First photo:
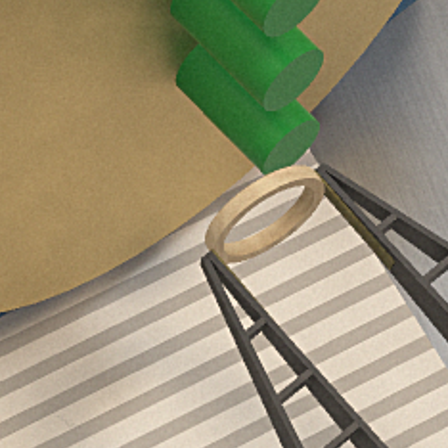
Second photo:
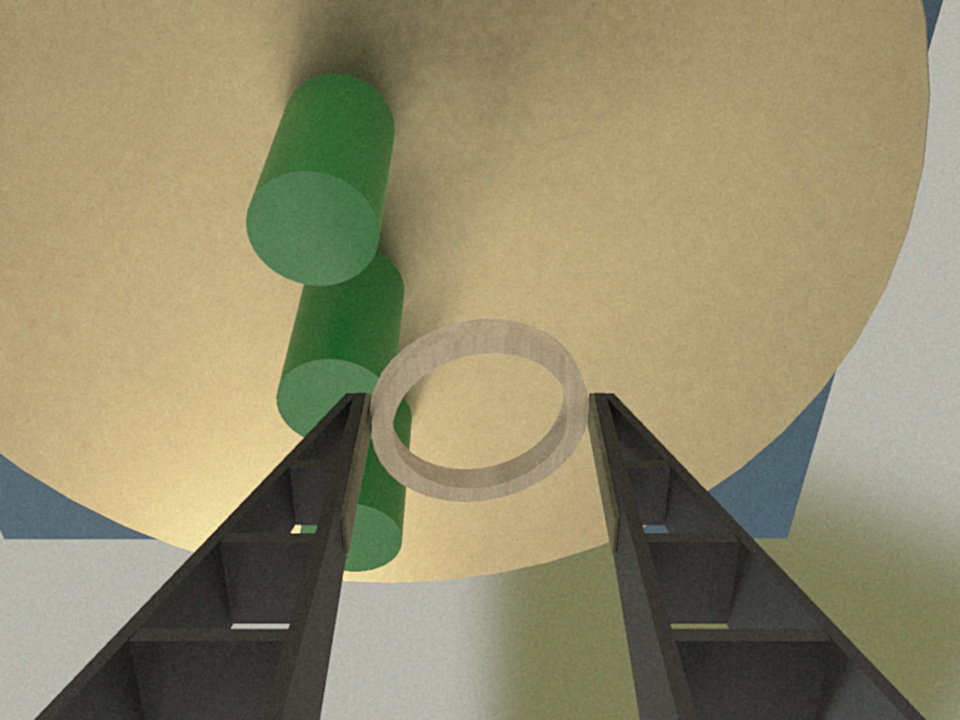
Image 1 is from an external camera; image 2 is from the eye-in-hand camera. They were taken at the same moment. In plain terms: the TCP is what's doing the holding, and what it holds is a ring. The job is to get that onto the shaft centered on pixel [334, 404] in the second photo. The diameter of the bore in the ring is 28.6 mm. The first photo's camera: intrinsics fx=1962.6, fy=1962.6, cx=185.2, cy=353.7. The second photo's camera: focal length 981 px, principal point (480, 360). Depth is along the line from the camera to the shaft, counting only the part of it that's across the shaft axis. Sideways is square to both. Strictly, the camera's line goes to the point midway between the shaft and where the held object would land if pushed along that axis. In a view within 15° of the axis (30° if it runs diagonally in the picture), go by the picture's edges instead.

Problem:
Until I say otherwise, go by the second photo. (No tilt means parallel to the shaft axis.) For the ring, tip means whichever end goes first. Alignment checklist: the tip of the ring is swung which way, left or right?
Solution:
left
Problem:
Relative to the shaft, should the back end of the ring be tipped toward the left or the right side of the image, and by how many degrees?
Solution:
Toward the left side, 9 degrees
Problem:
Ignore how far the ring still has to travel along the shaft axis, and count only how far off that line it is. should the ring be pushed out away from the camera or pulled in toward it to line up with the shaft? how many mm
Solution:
pushed out away from the camera, 17.8 mm
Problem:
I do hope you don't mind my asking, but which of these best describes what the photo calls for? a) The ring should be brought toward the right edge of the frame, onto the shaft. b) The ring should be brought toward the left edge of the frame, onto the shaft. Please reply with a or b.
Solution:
b
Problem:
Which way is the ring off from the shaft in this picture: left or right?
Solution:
right
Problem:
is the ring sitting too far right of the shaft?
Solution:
yes
